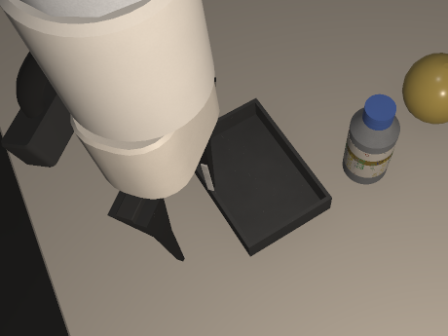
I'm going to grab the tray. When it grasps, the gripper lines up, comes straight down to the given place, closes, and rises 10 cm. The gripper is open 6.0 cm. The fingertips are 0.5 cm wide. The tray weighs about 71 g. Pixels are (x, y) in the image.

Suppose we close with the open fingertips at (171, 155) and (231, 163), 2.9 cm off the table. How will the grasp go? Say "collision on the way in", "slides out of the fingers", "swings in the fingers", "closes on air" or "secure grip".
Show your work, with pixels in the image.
Way in: clear.
Between the pads: nothing. They close 0.4 cm short of it.
Answer: closes on air
